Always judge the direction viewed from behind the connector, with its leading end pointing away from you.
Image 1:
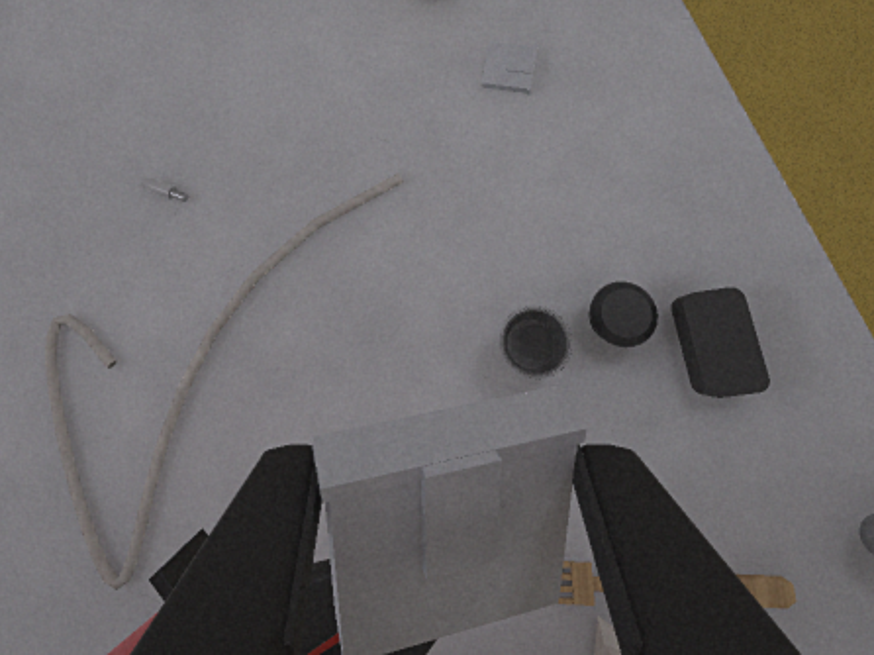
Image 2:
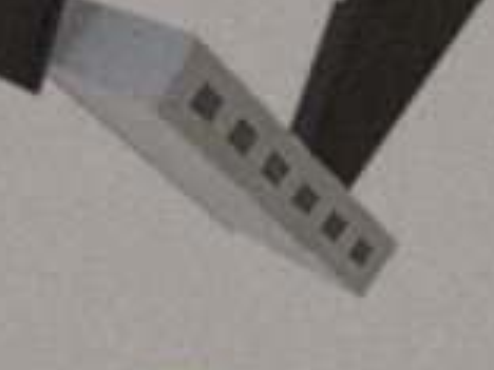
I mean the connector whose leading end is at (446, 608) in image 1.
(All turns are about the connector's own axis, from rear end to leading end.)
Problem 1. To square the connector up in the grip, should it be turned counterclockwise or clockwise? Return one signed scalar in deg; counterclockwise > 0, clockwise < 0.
-16
